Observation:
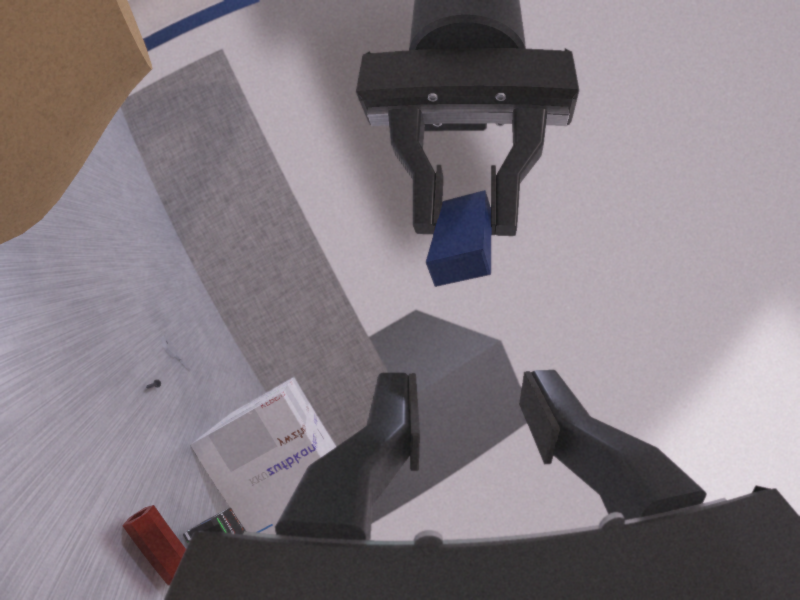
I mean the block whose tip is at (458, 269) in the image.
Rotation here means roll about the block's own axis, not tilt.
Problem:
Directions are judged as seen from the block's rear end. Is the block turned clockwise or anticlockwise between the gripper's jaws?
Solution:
clockwise
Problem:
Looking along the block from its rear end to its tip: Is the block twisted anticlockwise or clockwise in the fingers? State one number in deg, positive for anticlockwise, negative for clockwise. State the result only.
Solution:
-16
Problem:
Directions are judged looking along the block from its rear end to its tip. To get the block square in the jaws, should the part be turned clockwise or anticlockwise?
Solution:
anticlockwise
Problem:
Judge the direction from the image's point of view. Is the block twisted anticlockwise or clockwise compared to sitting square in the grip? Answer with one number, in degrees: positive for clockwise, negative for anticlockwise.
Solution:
-16
